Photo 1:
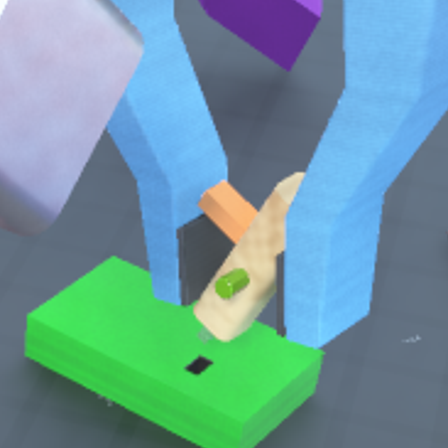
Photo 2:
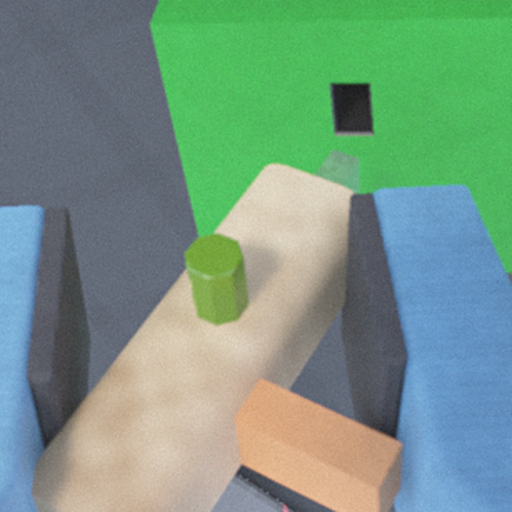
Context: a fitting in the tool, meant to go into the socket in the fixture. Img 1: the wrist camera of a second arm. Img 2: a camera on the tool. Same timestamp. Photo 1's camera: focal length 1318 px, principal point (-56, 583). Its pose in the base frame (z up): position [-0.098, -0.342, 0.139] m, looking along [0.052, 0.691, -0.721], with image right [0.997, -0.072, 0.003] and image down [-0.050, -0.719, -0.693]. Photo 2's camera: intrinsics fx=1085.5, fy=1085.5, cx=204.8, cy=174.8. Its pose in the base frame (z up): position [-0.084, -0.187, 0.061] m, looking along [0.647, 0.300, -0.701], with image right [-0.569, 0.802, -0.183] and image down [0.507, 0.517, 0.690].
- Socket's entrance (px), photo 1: (198, 365)
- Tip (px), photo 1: (208, 335)
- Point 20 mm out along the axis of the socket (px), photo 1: (215, 267)
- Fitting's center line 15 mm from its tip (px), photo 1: (249, 278)
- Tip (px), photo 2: (347, 173)
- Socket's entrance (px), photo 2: (352, 109)
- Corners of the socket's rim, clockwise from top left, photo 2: (331, 84), (368, 84), (371, 134), (336, 134)
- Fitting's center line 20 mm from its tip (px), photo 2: (207, 372)
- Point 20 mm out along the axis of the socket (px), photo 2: (324, 309)
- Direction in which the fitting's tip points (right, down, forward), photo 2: [0.53, -0.64, 0.55]
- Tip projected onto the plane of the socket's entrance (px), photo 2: (353, 125)
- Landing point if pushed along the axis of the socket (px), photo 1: (203, 361)
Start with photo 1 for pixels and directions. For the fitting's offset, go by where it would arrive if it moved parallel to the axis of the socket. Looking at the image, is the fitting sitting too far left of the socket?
No
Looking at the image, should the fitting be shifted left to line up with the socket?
Yes
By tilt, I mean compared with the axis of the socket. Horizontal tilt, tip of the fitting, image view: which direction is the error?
Left
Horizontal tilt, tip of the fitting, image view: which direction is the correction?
Right
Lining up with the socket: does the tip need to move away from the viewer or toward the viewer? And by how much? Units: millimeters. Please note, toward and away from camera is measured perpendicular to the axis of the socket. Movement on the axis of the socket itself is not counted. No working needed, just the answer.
1 mm toward
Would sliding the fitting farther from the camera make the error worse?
Yes
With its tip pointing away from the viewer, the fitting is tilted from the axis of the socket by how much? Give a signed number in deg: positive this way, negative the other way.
10
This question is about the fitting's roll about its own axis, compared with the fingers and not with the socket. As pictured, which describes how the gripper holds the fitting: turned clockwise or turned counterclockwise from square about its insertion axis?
It's held turned counterclockwise from square.
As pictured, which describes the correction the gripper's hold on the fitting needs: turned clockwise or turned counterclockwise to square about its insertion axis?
It needs to be turned clockwise.
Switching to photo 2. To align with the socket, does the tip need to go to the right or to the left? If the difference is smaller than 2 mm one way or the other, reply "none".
none
